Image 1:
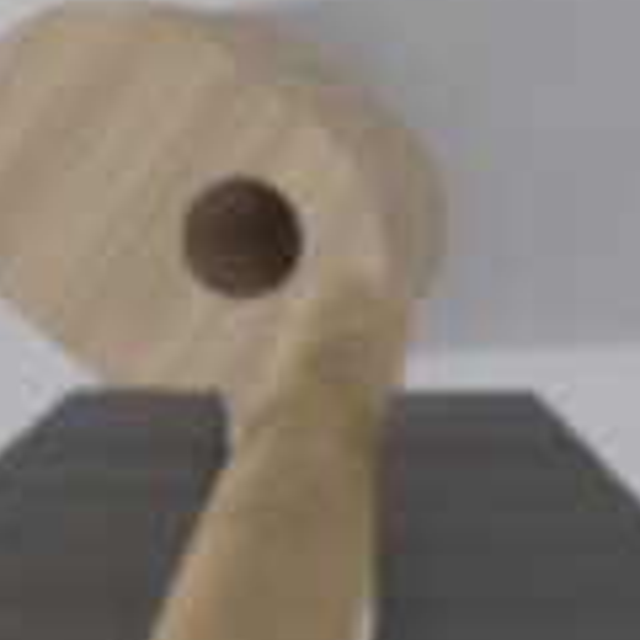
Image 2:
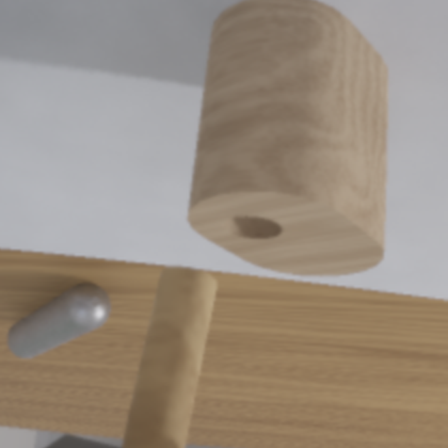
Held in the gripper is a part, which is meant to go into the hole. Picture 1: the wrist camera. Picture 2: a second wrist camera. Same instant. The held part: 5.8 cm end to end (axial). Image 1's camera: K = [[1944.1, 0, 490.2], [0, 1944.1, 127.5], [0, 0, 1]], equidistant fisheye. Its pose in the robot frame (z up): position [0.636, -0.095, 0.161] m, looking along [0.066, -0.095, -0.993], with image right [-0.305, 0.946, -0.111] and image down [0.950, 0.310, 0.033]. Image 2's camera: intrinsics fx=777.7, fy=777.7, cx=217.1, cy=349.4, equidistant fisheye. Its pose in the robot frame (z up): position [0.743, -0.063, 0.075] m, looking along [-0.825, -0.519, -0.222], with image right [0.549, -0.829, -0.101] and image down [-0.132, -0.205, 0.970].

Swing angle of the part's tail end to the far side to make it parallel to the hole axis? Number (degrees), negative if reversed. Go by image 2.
7
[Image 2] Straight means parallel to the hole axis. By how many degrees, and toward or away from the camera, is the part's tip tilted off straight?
7 degrees, away from the camera.
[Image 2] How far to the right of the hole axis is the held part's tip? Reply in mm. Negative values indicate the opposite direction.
-8
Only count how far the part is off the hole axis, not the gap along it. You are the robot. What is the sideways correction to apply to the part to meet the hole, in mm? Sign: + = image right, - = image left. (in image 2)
+8 mm
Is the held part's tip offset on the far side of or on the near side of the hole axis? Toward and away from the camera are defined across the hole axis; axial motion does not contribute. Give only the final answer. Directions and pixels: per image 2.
near side
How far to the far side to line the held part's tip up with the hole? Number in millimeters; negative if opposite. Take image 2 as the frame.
7
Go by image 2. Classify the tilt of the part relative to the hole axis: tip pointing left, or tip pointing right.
right
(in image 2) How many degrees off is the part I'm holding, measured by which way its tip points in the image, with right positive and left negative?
5°
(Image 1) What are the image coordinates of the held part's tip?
(349, 333)
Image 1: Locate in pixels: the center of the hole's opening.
(241, 238)
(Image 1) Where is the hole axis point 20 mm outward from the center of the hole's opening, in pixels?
(160, 269)
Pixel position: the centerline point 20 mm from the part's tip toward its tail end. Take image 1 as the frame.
(321, 427)
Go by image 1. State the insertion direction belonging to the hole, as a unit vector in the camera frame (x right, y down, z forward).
[0.11, -0.03, 0.99]
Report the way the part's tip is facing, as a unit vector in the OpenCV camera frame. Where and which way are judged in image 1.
[0.00, -0.14, 0.99]
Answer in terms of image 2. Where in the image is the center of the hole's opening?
(253, 227)
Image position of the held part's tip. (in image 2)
(188, 279)
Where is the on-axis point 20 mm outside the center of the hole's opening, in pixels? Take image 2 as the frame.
(240, 363)
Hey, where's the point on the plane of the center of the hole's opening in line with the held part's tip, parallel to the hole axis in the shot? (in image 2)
(197, 202)
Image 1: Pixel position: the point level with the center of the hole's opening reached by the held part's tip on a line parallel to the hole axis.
(378, 311)
